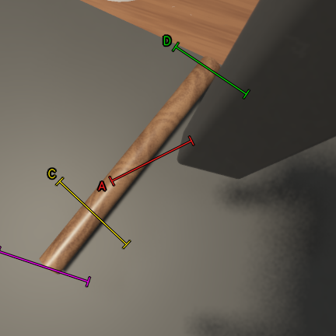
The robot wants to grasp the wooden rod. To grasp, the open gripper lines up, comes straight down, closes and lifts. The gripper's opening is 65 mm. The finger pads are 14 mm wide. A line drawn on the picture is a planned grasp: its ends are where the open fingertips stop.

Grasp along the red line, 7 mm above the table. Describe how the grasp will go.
A finger hits the wooden rod on the way in.
